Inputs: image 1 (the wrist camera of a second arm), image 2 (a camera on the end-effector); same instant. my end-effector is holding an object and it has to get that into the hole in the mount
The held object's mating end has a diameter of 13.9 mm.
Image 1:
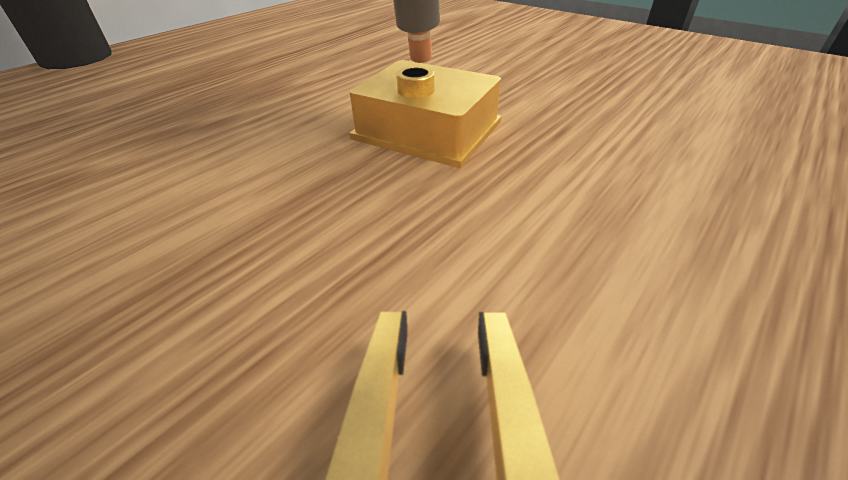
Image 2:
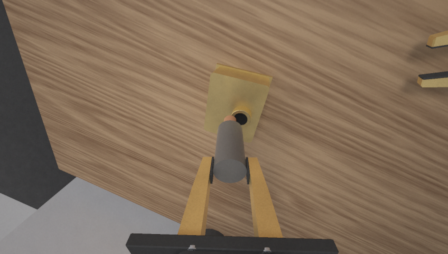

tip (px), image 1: x=421, y=57
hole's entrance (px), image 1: x=415, y=72
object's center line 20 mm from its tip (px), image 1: x=418, y=24
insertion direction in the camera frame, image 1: [0.02, 0.74, 0.68]
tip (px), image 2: x=230, y=120
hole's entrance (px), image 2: x=240, y=119
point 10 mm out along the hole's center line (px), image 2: x=239, y=123
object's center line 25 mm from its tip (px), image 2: x=229, y=132
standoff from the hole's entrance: 6 mm
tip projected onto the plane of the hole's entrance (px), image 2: x=230, y=118
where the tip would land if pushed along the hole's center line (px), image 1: x=421, y=66
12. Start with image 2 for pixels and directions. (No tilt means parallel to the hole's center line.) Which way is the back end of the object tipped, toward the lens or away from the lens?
Toward the lens
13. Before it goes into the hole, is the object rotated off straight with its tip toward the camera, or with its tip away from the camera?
It's rotated with its tip away from the camera.
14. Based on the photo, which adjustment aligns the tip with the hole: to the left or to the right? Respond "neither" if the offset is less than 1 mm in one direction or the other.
right
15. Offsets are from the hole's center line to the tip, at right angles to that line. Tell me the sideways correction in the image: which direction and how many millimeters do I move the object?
Right, 11 mm
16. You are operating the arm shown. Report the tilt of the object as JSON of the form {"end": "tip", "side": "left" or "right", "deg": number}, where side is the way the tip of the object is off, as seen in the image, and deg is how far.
{"end": "tip", "side": "left", "deg": 11.0}
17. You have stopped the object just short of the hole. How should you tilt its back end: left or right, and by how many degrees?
Left, 11.0°
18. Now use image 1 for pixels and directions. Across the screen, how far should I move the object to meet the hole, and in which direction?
4 mm to the left
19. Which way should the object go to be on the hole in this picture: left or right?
left
